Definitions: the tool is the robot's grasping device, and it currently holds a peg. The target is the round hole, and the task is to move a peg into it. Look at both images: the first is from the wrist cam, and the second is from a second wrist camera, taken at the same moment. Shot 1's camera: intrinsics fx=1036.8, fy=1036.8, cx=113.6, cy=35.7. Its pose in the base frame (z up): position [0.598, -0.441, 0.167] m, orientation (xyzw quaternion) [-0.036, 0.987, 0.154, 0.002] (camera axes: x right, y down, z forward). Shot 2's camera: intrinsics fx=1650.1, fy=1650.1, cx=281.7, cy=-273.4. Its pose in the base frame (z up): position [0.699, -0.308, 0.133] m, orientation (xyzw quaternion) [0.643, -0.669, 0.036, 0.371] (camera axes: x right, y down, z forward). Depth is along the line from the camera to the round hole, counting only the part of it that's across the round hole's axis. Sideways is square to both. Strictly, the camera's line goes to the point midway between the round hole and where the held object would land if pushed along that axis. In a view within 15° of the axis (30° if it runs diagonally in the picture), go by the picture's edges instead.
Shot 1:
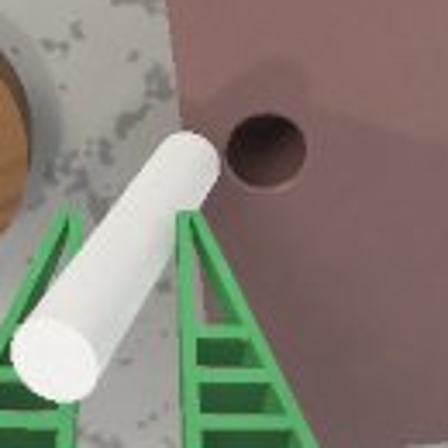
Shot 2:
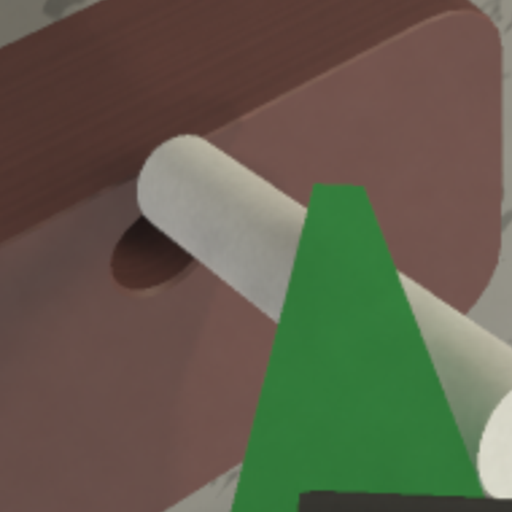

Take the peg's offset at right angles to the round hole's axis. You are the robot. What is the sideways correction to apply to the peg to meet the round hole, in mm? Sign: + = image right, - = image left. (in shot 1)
+11.6 mm
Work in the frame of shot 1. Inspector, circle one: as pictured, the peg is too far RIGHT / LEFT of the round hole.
Left
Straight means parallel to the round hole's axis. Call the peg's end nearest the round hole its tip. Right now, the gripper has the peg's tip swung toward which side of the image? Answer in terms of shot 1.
Right
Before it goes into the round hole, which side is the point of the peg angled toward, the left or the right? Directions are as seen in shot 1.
It's angled toward the right.
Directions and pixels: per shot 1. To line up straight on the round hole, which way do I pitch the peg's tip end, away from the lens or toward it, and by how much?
Toward the lens, 5°
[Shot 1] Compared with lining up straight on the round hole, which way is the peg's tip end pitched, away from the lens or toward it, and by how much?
Away from the lens, 5°
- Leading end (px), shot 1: x=188, y=162
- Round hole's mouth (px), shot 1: x=266, y=153
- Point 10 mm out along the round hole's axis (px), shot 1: x=275, y=182
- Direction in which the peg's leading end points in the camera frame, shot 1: [0.32, -0.27, 0.91]
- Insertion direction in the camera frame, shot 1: [0.01, -0.30, 0.95]
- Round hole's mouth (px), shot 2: x=164, y=246
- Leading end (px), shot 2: x=179, y=181
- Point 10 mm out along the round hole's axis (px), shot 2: x=213, y=312
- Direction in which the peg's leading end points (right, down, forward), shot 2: [-0.54, -0.13, 0.83]
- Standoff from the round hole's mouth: 0.30 cm
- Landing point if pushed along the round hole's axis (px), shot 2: x=164, y=162
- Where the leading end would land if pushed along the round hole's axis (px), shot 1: x=187, y=154
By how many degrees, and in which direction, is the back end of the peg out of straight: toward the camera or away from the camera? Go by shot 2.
16°, toward the camera
